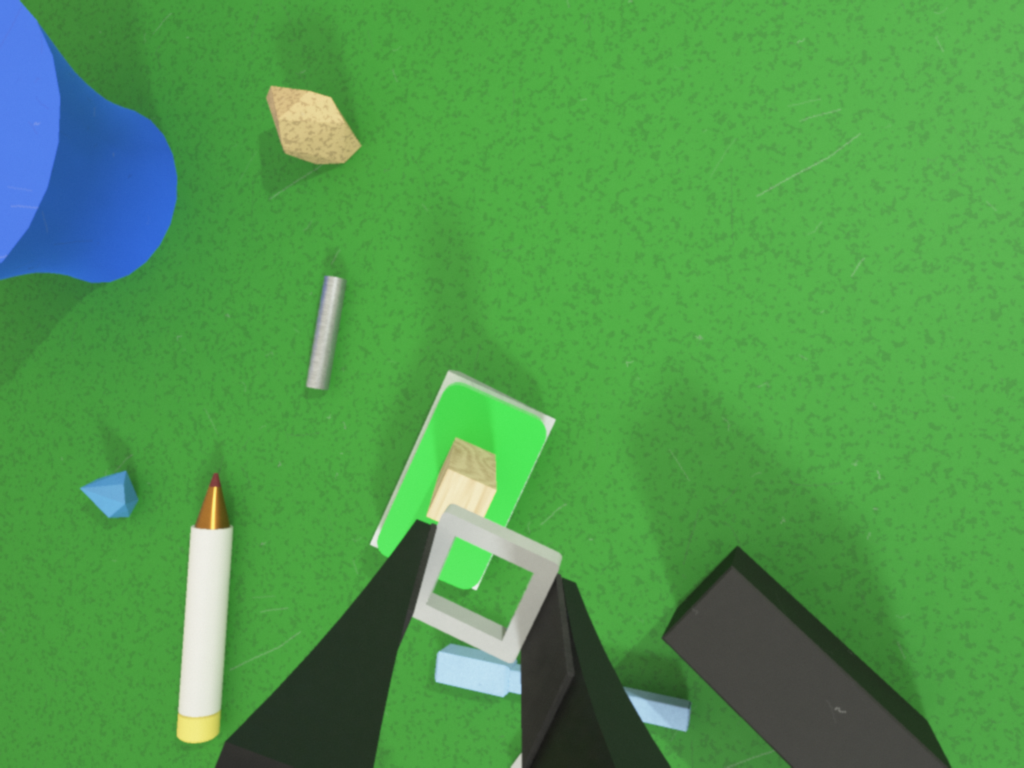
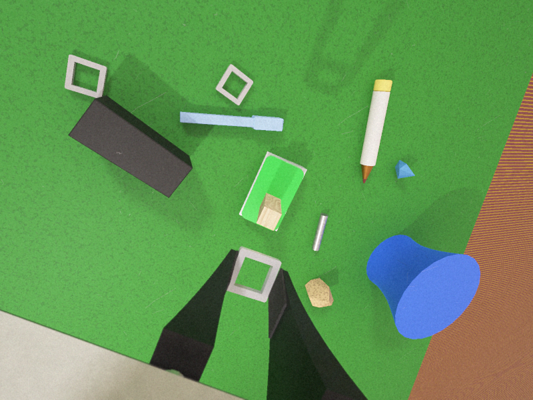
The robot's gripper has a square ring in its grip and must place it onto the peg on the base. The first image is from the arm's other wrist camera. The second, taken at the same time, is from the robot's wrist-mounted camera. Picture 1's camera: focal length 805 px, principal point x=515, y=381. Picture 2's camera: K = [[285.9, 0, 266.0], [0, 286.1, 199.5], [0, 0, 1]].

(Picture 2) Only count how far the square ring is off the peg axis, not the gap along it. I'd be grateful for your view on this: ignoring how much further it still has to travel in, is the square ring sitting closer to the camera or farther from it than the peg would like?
farther

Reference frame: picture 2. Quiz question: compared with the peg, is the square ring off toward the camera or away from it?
Away from it

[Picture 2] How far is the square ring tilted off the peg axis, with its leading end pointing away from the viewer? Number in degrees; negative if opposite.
10

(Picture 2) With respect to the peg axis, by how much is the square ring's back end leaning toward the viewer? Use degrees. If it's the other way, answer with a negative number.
10

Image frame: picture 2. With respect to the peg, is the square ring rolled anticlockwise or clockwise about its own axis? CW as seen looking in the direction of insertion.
Anticlockwise

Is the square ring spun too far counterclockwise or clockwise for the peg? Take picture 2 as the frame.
Counterclockwise

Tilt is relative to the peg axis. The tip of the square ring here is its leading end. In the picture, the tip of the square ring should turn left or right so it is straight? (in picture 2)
right
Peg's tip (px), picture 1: x=461, y=503
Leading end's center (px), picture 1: x=484, y=577
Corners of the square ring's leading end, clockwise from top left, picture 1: x=450, y=500, x=564, y=554, x=517, y=651, x=408, y=599
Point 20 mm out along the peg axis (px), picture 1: x=458, y=525
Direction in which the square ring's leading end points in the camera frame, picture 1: [0.20, -0.26, 0.95]
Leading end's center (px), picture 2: x=252, y=272
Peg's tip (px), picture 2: x=269, y=218
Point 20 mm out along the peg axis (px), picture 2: x=268, y=227
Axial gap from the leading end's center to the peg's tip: 7.06 cm
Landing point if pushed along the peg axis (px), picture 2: x=259, y=225
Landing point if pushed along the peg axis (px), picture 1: x=486, y=482
